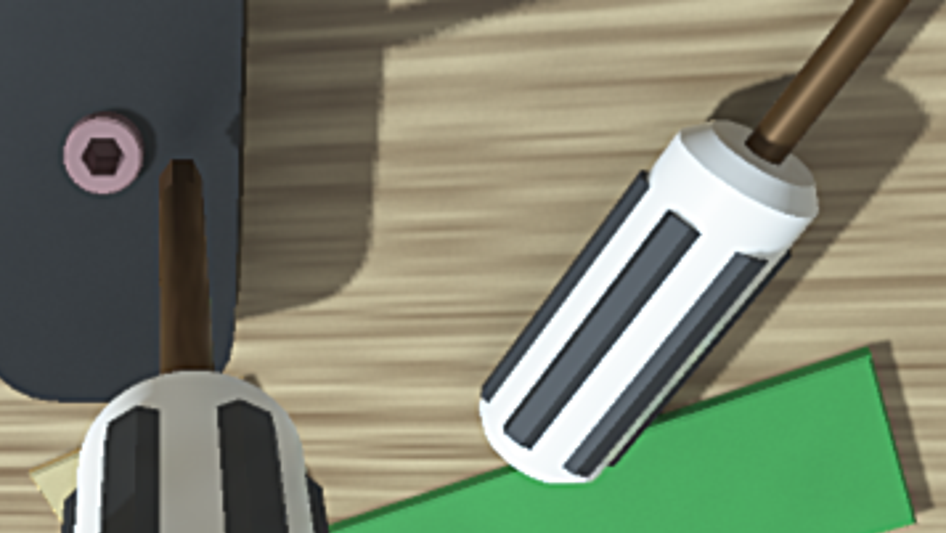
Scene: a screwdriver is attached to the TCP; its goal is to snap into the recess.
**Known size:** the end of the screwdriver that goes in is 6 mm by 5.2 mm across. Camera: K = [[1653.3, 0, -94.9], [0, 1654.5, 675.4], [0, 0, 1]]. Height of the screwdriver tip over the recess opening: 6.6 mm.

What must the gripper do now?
Tilt the screwdriver's back end 4° to the left and 5° further from the camera, pivoting on its tip. Turn it 5° anticlockwise, as seen from its back end. Move the screwdriver 11.4 mm to the left and 2.3 mm further from the camera. Then guide it straight in.
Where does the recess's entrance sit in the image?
(103, 157)
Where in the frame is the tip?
(180, 176)
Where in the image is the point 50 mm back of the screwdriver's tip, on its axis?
(185, 328)
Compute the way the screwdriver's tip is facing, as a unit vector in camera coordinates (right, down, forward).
[0.12, -0.59, 0.80]
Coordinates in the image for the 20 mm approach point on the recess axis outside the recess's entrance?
(87, 218)
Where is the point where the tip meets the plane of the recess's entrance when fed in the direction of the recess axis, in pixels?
(183, 156)
